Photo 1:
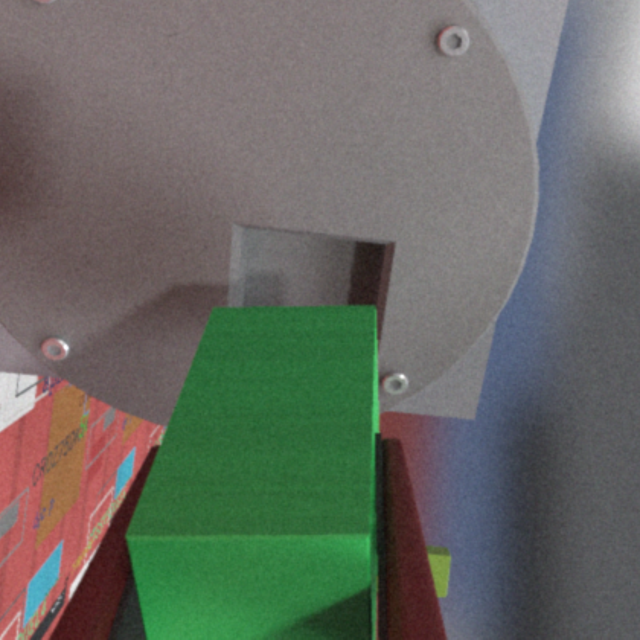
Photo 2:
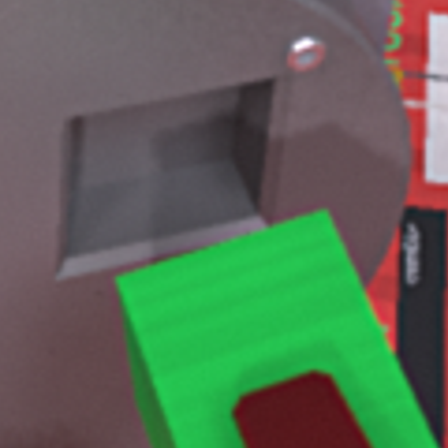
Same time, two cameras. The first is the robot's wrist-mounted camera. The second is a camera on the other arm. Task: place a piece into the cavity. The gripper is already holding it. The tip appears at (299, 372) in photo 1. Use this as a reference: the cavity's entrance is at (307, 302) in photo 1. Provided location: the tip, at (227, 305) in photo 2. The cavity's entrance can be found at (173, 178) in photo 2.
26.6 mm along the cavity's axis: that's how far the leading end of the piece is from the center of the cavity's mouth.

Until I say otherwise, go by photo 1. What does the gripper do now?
Twist the piece 9° clockwise, as seen from its rear end. Then guide it straight in.
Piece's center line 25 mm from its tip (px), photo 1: (284, 459)
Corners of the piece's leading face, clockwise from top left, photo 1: (215, 307), (373, 305), (377, 432), (230, 433)
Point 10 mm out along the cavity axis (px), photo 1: (303, 326)
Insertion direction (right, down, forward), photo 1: [-0.01, -0.39, 0.92]
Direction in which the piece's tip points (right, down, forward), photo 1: [0.01, -0.39, 0.92]
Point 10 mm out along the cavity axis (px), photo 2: (192, 225)
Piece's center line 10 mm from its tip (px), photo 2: (249, 360)
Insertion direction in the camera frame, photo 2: [-0.35, -0.59, 0.73]
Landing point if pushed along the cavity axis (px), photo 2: (174, 176)
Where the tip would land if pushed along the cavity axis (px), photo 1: (308, 302)
